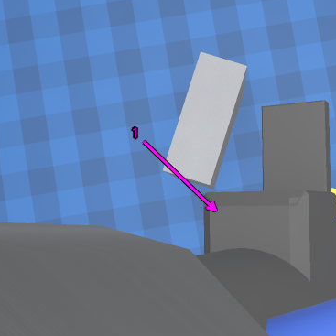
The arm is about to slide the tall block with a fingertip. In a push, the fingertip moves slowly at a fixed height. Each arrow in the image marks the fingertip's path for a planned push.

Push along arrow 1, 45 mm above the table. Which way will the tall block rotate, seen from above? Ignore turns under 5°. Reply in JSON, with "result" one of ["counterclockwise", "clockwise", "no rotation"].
{"result": "counterclockwise"}
